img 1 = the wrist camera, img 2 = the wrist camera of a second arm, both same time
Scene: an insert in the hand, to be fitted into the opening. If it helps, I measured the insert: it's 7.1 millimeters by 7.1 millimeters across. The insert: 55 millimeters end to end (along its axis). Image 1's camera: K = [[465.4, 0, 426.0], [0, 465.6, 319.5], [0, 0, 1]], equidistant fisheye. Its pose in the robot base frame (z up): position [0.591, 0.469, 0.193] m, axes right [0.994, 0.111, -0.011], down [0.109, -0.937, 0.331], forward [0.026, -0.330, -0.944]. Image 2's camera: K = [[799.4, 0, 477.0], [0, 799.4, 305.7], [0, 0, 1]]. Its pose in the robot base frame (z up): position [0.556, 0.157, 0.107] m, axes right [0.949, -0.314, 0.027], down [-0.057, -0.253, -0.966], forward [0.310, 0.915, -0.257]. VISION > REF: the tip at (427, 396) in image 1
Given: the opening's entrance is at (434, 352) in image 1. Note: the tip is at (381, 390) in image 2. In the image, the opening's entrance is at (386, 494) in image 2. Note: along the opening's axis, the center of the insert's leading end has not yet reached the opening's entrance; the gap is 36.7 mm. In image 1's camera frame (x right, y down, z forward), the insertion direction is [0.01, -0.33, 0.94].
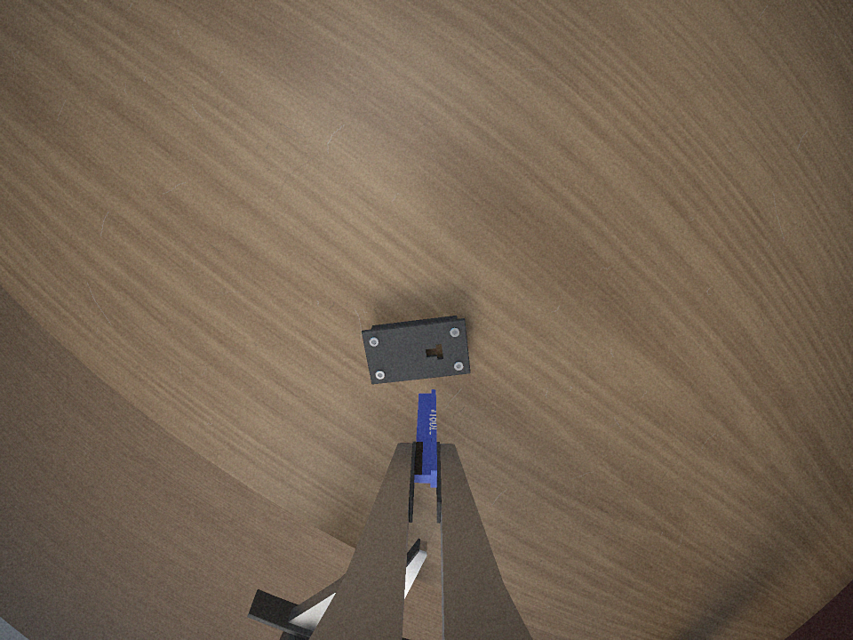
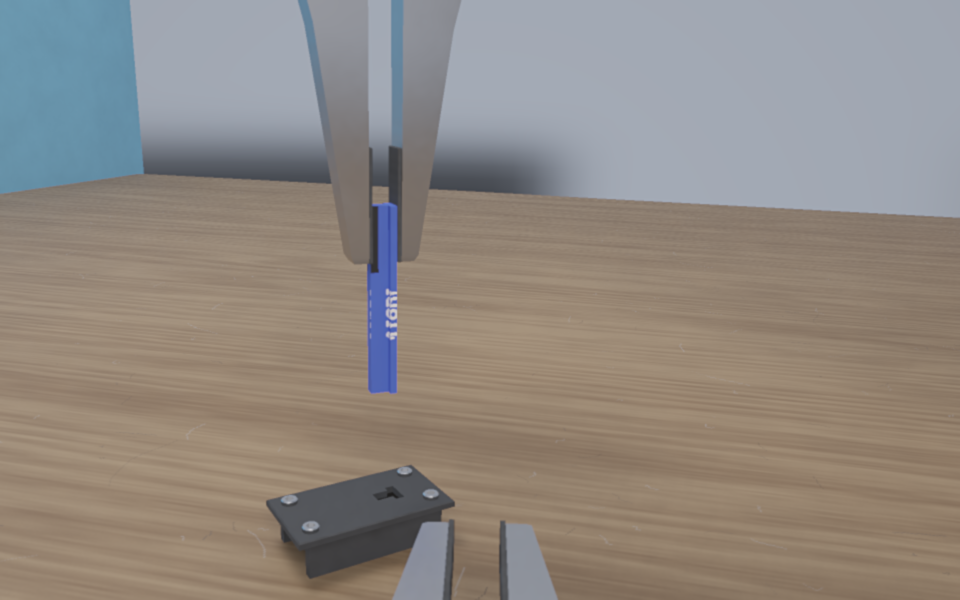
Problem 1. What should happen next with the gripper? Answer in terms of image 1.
Turn the insert 8 deg counterclockwise, as seen from its rear end. Move the insert 3.0 mm right and 4.5 mm to the near side. Then slide it straight in.
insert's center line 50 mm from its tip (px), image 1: (425, 469)
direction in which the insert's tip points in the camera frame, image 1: [0.01, -0.33, 0.94]
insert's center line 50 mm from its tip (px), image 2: (380, 222)
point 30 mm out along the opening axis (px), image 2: (386, 404)
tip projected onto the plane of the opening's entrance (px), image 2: (382, 502)
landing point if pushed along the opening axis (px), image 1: (427, 360)

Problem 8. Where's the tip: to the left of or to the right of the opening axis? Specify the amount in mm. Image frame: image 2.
left, 1.5 mm

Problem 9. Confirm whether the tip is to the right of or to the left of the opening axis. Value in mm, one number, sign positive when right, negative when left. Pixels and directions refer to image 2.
-1.5
